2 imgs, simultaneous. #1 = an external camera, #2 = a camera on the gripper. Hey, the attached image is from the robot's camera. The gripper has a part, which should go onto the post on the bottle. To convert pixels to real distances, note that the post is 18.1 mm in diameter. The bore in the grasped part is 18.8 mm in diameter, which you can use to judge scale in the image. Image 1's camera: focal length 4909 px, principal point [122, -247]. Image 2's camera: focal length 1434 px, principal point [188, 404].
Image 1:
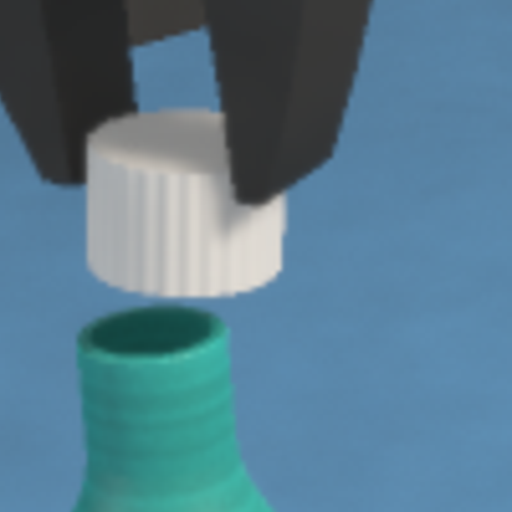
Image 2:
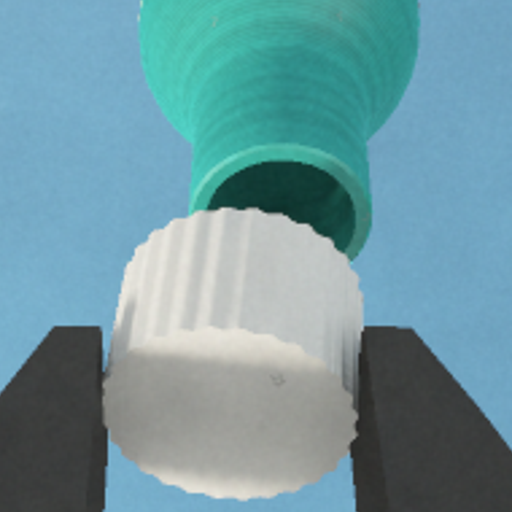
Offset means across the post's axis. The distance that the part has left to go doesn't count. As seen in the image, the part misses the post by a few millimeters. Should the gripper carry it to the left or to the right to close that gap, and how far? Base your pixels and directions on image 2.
To the right, 3.7 mm
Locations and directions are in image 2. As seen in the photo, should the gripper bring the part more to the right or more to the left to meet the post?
It should bring it more to the right.
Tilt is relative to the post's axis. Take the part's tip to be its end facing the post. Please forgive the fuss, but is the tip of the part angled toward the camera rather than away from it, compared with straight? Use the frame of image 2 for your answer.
Yes
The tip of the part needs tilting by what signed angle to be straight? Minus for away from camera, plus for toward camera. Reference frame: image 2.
-3.1°
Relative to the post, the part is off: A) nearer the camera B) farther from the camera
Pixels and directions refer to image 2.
B
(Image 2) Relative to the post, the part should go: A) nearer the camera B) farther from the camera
A
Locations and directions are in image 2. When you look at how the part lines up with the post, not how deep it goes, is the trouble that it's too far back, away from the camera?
Yes
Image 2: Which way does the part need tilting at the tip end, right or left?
Left
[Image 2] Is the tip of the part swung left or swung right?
It's swung right.
